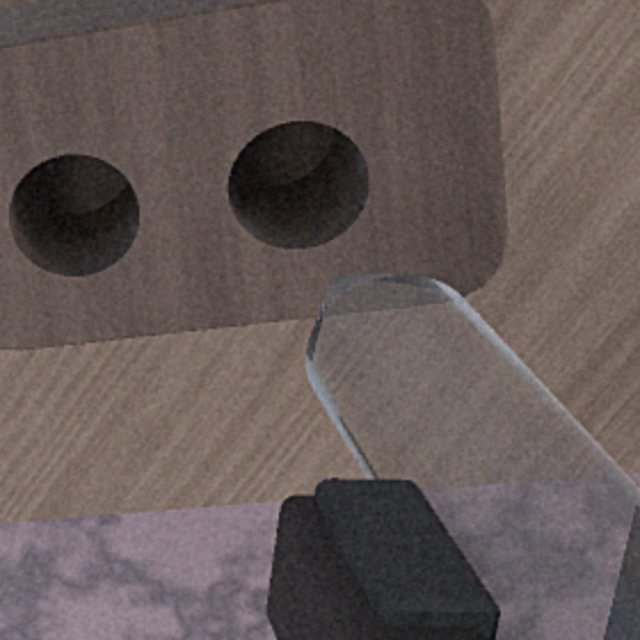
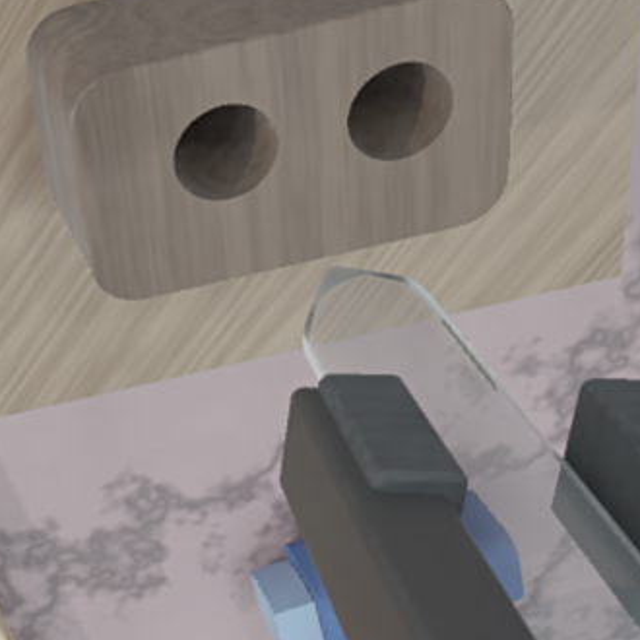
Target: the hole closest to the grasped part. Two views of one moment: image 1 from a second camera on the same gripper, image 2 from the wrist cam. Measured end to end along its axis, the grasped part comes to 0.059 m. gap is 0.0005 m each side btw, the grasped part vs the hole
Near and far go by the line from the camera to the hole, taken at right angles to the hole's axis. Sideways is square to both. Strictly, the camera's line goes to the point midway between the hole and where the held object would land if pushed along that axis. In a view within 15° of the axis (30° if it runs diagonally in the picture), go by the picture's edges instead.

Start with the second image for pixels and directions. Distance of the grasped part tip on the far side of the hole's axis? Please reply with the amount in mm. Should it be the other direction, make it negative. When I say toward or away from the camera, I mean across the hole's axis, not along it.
0.0

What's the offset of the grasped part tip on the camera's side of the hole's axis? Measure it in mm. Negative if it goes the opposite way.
0.0

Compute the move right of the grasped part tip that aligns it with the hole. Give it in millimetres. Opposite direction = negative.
0.0

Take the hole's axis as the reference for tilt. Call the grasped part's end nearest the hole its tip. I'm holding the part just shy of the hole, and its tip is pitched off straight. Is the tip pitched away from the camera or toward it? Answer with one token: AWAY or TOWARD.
AWAY

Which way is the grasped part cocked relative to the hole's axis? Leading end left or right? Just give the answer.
right

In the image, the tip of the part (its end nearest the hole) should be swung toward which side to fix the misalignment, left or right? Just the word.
left
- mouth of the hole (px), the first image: (297, 186)
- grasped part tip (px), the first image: (346, 291)
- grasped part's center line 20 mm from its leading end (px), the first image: (426, 396)
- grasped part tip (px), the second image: (336, 279)
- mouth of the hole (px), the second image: (225, 153)
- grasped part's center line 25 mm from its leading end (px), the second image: (415, 399)
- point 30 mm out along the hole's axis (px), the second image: (317, 259)
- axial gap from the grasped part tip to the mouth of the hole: 34.8 mm
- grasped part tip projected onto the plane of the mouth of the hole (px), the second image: (225, 152)
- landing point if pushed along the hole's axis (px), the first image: (297, 186)
